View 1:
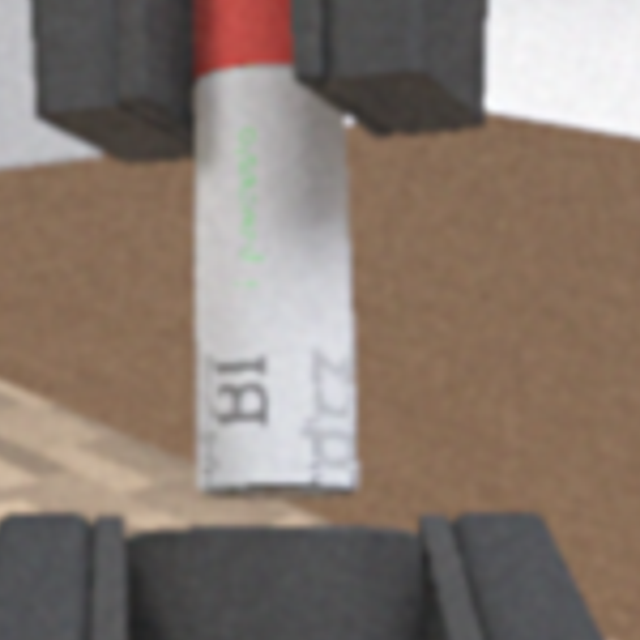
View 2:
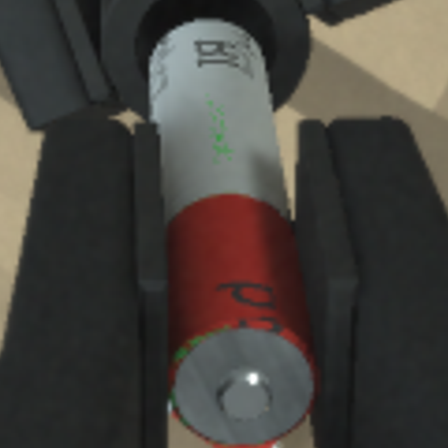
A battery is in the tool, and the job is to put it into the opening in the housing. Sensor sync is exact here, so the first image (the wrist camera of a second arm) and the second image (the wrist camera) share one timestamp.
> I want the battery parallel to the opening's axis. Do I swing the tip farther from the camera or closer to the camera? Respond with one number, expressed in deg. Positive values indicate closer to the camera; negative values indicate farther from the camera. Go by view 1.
0

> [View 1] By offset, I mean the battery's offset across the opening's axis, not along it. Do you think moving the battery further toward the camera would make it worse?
No

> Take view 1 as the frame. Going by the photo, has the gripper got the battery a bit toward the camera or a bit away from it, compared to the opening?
A bit away from the camera, 0.9 mm.

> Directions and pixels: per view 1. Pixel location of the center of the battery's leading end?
[277, 495]

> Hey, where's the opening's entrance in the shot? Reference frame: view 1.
[271, 533]

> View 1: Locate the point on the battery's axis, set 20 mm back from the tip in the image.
[271, 202]

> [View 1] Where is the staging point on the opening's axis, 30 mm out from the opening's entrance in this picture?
[264, 95]

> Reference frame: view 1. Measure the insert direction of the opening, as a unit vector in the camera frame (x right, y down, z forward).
[0.00, 0.96, -0.27]

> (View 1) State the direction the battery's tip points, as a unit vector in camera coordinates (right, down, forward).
[0.00, 0.96, -0.27]

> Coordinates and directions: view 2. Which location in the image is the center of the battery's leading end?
[206, 69]

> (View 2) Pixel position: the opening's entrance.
[205, 46]

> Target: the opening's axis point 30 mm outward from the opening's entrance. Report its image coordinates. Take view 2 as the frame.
[228, 234]

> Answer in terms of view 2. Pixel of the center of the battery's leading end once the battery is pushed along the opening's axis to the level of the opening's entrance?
[205, 56]

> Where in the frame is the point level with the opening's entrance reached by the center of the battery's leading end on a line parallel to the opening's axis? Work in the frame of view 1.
[278, 534]
